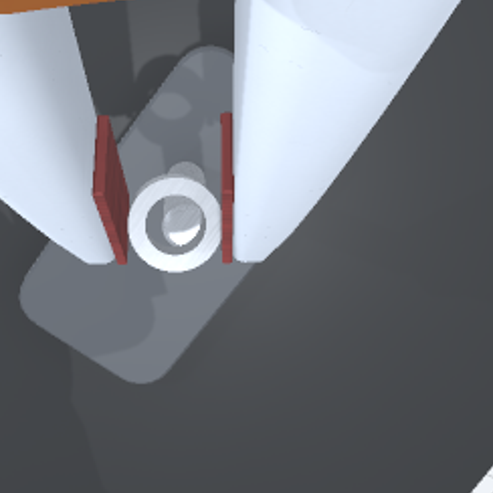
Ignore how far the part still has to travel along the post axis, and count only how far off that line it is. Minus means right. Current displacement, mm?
3 mm
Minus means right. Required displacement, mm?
-3 mm
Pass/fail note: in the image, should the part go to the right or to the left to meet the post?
To the right
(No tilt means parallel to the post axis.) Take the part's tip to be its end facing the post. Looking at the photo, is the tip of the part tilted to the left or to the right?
To the left.
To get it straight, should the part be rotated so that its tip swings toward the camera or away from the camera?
Toward the camera
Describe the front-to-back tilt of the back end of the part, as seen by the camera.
Leaning toward the camera
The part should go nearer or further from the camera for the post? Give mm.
Further, 6 mm.
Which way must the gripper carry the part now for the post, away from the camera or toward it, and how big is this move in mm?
Away from the camera, 6 mm.
